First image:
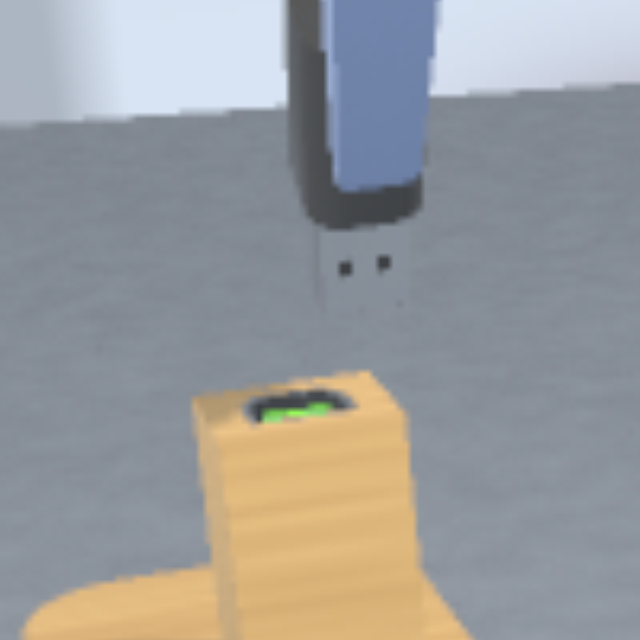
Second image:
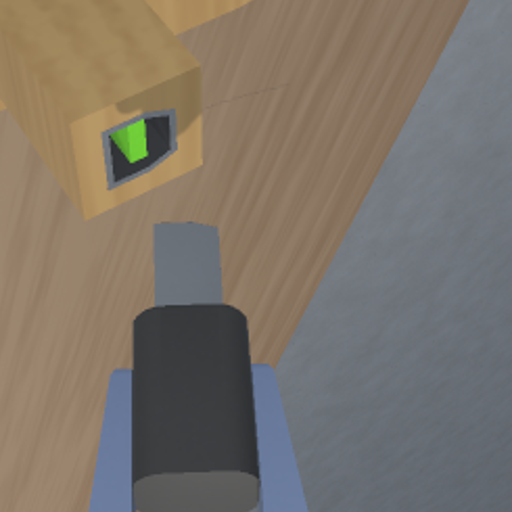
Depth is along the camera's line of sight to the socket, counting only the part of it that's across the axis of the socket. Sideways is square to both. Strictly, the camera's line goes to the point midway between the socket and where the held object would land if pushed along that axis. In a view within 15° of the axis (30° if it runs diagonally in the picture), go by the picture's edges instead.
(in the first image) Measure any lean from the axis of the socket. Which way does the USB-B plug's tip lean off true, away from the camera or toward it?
Away
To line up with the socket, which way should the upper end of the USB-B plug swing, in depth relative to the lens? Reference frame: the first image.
Away from the lens
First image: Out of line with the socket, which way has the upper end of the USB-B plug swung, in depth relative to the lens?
Toward the lens
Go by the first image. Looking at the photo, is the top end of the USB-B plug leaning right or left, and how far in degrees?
Right, 4°
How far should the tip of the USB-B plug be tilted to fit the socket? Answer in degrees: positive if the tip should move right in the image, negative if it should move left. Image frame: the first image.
+4°
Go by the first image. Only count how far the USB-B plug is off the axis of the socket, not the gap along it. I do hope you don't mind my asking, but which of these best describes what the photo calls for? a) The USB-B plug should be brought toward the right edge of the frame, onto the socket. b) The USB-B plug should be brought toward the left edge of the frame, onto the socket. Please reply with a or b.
b
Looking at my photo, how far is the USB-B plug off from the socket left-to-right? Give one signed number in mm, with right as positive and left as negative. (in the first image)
+6.7 mm
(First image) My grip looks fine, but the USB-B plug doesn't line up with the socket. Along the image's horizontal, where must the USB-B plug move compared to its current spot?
To the left of it.
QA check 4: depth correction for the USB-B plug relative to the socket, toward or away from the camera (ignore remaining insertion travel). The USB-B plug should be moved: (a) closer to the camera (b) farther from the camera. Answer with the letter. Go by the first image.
a
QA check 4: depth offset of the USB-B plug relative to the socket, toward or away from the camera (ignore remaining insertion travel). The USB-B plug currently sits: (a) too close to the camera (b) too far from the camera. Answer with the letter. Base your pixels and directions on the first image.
b
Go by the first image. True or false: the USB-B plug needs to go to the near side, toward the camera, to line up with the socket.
True
